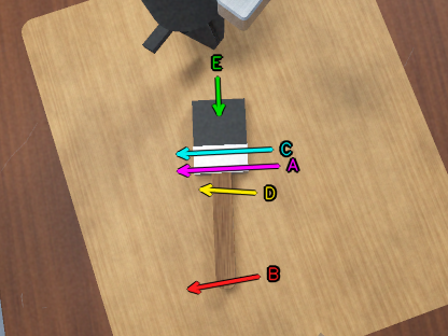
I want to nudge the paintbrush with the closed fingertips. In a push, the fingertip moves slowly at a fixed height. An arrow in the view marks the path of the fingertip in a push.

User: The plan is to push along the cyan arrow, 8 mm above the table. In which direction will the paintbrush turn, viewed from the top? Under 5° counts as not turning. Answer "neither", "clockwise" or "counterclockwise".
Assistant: counterclockwise

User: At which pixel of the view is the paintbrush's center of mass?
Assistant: (221, 171)

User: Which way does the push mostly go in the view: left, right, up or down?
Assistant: left

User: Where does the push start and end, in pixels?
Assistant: From (271, 149) to (178, 154)
